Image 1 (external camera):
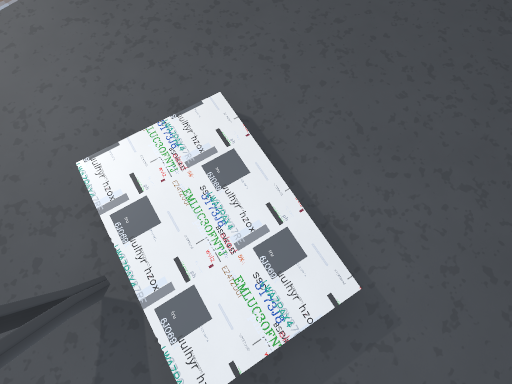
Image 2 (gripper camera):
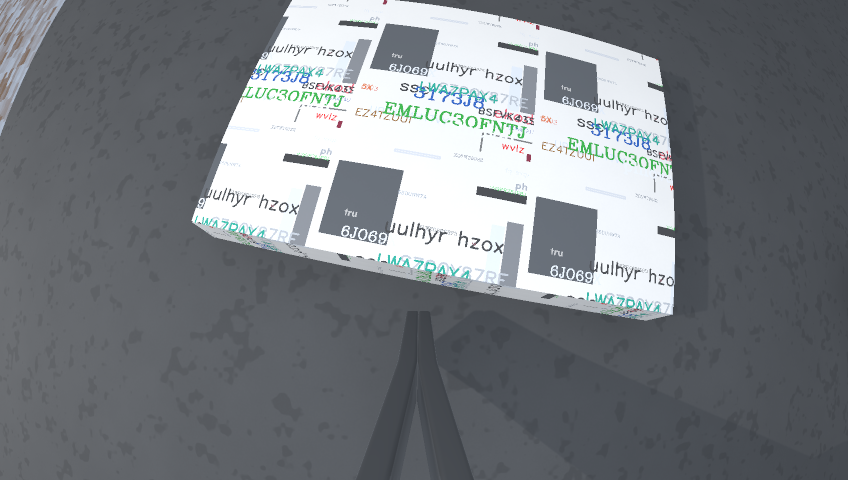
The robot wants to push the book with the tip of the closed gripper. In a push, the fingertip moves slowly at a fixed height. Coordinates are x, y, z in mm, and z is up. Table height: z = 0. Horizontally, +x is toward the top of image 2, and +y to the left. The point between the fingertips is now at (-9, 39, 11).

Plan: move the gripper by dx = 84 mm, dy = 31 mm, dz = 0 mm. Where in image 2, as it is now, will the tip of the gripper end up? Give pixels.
(349, 136)

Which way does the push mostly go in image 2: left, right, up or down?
up

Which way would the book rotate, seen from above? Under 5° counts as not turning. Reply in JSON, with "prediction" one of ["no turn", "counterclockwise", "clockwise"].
{"prediction": "clockwise"}
